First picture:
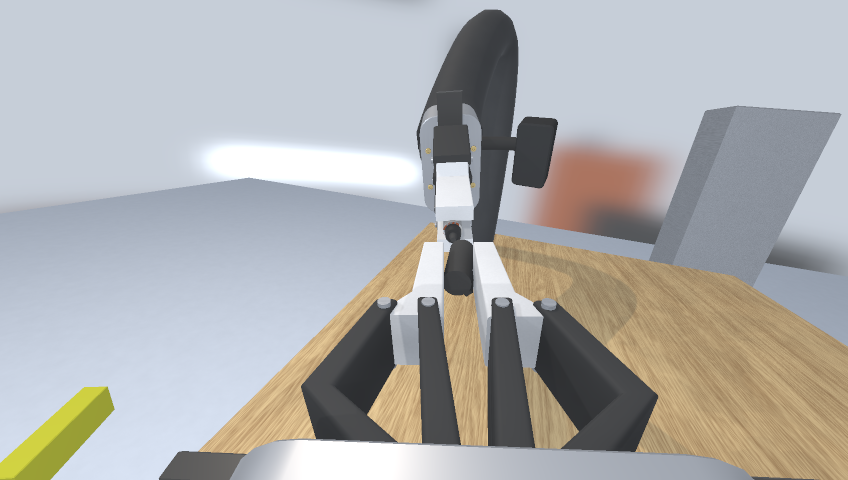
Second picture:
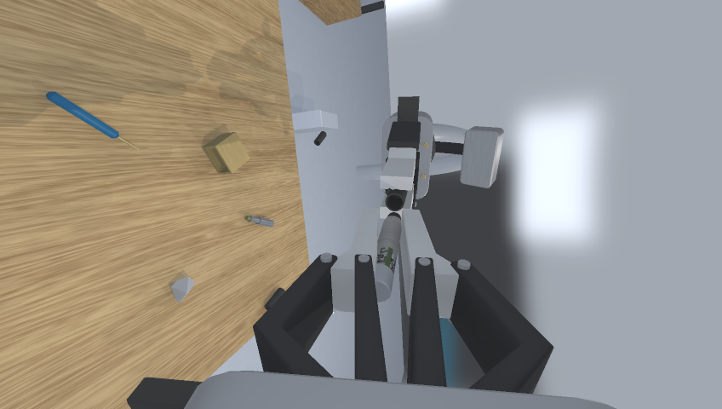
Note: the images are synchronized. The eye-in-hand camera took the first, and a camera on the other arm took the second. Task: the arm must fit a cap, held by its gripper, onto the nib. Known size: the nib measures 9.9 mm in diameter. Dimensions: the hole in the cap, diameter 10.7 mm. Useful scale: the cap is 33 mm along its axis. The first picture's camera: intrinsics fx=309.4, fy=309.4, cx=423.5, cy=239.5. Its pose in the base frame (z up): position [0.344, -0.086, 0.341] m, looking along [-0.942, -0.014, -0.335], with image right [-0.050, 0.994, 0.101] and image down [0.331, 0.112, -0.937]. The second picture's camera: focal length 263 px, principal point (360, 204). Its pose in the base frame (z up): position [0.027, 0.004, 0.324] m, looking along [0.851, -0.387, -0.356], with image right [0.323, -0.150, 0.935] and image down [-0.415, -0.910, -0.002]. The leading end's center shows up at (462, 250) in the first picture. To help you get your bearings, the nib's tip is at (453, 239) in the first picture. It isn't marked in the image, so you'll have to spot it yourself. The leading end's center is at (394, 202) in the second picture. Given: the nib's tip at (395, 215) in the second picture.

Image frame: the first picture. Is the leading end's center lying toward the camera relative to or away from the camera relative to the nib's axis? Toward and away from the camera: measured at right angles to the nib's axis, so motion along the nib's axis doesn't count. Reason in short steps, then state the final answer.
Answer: The first picture: leading end at (462, 250), nib at (453, 239)
The second picture: leading end at (394, 202), nib at (395, 215)
Let g be the gap along the axis, d the offset away from the first picture's camera, and s the offset to the right in the first picture
s ≈ 4.4 mm
In the first picture it looks 5.7 mm out along the axis: 0.43 g + 0.9 d - 0.03 s = 5.7
In the second picture it looks 8.2 mm out along the axis: 0.46 g - 0.08 d + 0.88 s = 8.2
Solving: g = 9.7 mm, d = 1.8 mm
Answer: away
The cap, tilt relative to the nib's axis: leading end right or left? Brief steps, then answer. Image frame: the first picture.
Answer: Leading end at (462, 250)
30 mm back along its center line: (457, 279)
If it were straight, that would be at (465, 280)
The difference has a component of 8.3 px left
At about 2.22 px/mm, that's 8.3 / 2.22 = 3.7 mm
Its back end leans asin(3.7 / 30) = 7° that way, so its leading end points right
Answer: right
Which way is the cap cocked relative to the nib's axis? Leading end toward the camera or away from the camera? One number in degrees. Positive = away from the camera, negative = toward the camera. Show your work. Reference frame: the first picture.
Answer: If it were straight, the cap would be seen about 27° from end-on
It's seen about 27° from end-on
Its back end leans 27 - 27 = 0°
Answer: 0
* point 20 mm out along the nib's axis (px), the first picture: (454, 256)
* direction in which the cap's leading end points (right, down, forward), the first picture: [0.19, -0.42, 0.89]
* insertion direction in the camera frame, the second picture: [-0.22, 0.41, -0.88]
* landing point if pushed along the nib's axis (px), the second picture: (393, 208)
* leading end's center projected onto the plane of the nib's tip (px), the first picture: (461, 242)
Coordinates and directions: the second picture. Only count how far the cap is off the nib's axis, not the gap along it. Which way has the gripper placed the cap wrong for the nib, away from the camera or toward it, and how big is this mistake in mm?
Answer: Toward the camera, 4.2 mm.
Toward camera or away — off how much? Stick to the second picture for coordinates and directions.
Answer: 4.2 mm toward the camera.
